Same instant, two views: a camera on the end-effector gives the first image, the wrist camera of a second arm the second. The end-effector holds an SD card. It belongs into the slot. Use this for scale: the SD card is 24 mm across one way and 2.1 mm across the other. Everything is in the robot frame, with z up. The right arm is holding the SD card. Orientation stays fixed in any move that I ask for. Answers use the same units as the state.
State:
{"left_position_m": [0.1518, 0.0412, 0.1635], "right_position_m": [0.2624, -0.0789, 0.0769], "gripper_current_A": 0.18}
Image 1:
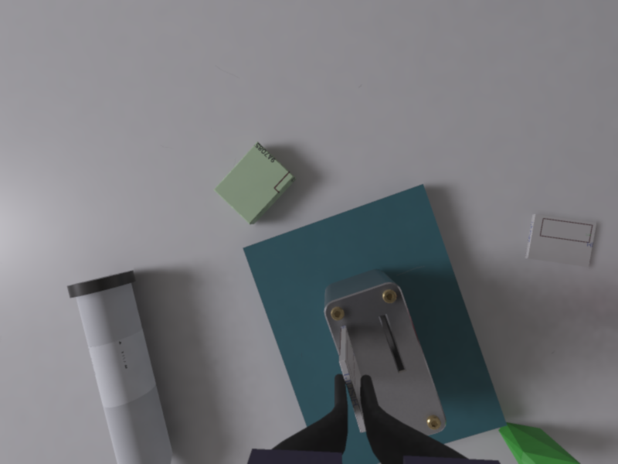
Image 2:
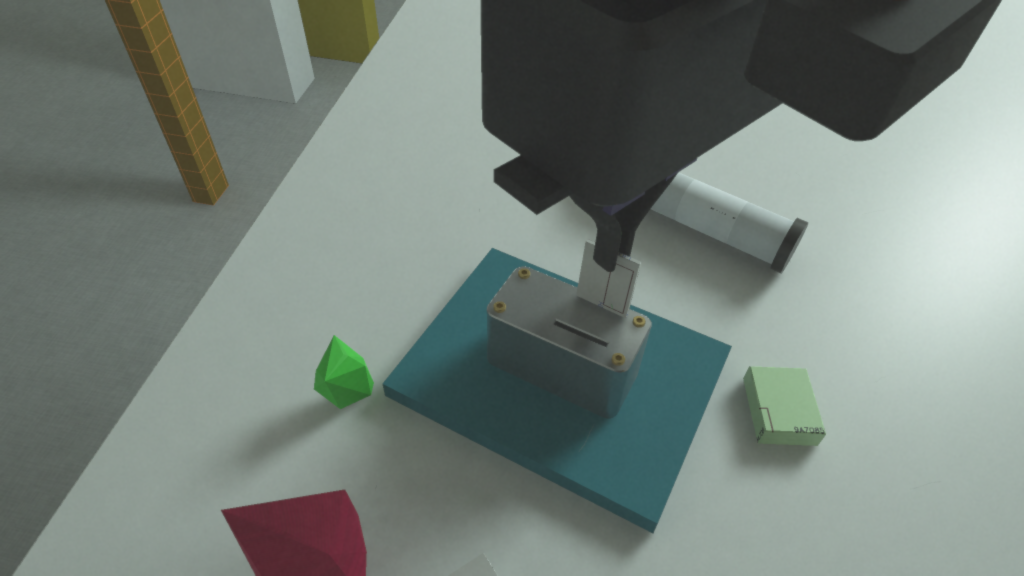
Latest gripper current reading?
0.18 A
